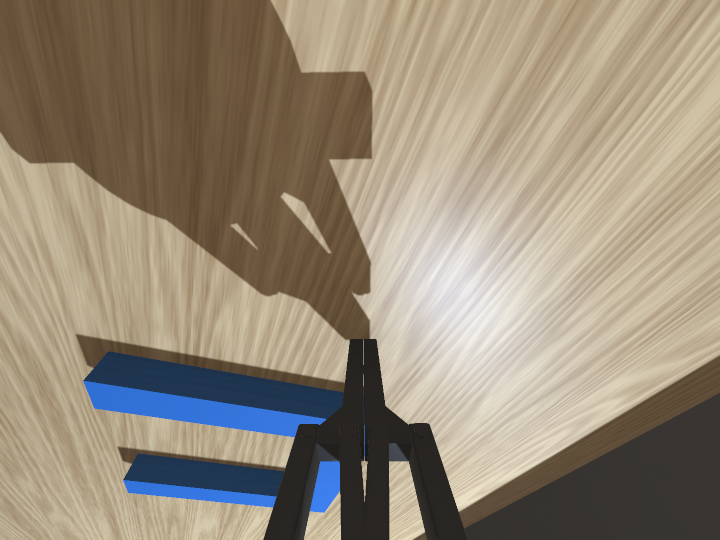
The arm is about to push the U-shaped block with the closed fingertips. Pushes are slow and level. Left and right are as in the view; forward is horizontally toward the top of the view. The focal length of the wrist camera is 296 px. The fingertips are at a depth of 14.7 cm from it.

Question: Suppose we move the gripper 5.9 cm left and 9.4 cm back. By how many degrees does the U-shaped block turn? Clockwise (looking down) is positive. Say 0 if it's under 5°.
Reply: 0

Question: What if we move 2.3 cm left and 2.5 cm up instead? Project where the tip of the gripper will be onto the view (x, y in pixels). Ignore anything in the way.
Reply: (310, 395)

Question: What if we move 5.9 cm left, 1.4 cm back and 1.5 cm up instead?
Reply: (241, 393)
